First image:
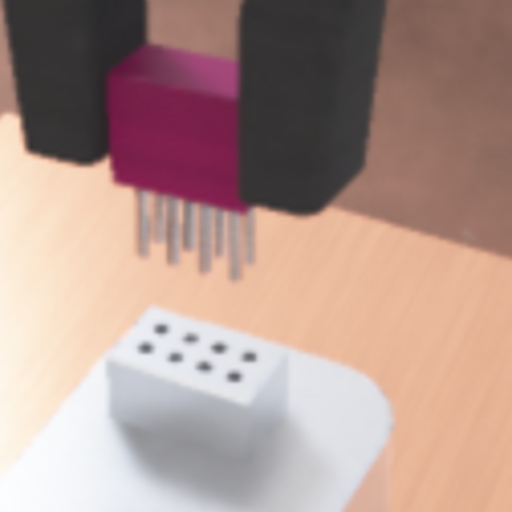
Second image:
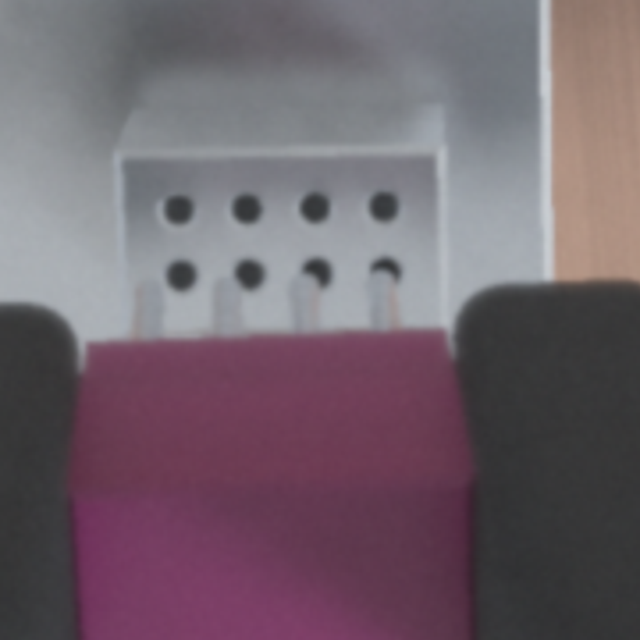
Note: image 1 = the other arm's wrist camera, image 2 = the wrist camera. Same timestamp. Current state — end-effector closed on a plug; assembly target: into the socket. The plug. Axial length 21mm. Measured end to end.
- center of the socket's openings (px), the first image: (197, 351)
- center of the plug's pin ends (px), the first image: (196, 259)
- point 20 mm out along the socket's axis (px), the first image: (195, 200)
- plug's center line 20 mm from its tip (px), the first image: (194, 83)
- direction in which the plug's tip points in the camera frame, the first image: [-0.01, 0.85, 0.52]
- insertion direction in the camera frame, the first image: [-0.01, 0.77, 0.64]
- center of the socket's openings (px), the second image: (281, 243)
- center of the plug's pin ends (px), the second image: (266, 324)
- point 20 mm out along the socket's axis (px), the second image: (259, 382)
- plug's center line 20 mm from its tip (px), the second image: (273, 562)
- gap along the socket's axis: 13 mm
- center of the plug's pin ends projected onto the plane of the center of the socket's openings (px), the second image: (280, 242)
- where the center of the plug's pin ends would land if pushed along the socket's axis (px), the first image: (198, 351)

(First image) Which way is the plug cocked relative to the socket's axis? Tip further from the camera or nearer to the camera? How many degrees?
nearer, 8 degrees

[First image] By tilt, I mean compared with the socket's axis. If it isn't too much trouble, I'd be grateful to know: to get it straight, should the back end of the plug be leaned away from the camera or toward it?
Toward

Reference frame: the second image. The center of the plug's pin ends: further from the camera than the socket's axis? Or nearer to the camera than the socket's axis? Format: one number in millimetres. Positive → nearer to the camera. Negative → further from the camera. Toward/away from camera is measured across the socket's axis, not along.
0

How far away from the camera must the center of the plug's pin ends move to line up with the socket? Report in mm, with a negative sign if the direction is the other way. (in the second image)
0
